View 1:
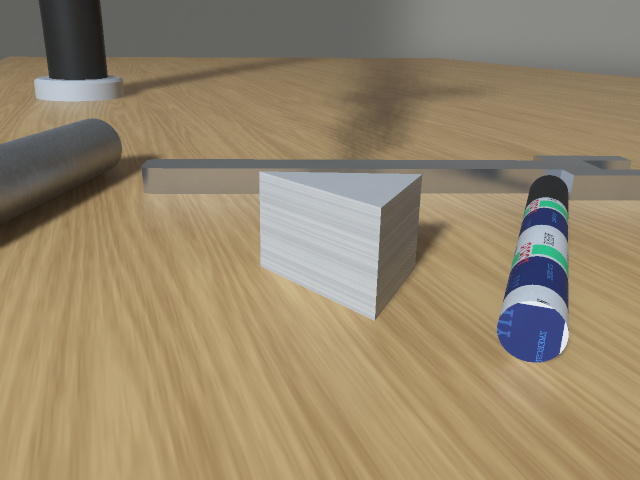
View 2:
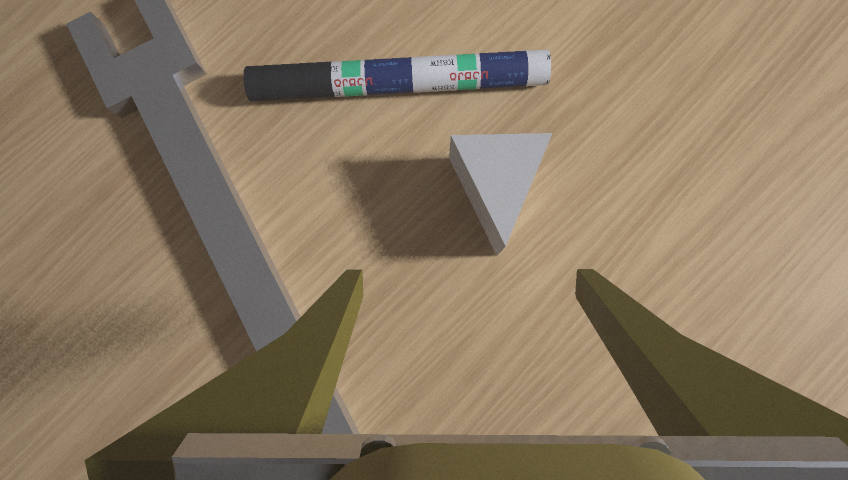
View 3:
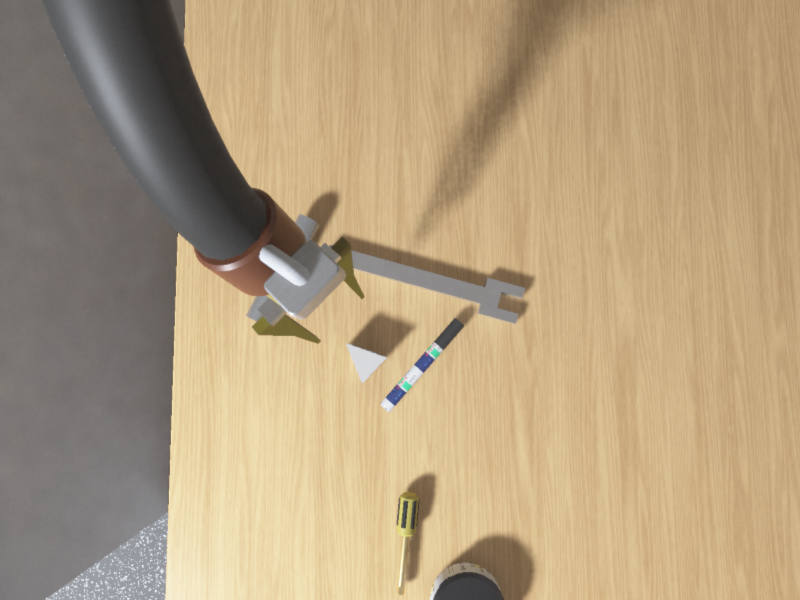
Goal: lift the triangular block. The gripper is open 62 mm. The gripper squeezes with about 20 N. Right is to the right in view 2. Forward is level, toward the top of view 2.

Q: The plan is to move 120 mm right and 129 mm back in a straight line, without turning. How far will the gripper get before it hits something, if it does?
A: All the way
